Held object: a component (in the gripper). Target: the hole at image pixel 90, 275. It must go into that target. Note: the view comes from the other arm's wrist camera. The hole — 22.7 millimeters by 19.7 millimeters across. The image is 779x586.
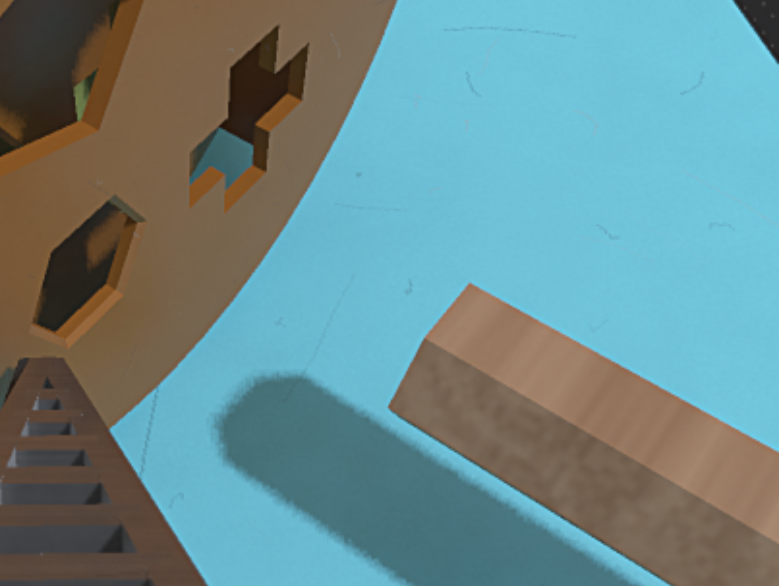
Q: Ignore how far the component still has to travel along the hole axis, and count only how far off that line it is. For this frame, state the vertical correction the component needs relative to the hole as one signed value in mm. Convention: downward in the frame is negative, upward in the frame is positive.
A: -15 mm
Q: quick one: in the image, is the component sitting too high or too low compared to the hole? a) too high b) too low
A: a
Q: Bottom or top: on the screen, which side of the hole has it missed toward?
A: top
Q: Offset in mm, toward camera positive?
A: -16 mm
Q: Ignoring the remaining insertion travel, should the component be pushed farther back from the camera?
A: No.
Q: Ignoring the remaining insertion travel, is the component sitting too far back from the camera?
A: Yes.
